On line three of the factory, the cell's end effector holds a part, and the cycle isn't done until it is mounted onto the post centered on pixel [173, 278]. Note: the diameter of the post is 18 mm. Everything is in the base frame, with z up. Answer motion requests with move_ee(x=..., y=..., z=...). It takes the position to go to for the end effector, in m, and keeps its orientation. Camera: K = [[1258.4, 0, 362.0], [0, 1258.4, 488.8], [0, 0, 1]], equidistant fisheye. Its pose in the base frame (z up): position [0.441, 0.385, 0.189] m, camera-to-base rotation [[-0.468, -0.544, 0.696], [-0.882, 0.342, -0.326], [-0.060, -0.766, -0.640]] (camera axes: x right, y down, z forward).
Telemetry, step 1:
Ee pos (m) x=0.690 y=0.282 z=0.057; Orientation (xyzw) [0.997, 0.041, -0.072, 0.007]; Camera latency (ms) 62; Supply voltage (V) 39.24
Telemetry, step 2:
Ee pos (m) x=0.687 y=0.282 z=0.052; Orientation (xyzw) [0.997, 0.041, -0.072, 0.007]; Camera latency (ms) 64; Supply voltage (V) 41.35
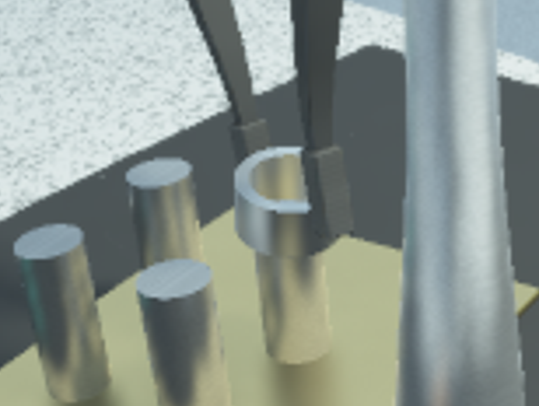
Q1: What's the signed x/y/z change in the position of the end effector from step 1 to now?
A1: x=-0.003 y=0.000 z=-0.005

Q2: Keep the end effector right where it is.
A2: move_ee(x=0.687, y=0.282, z=0.052)
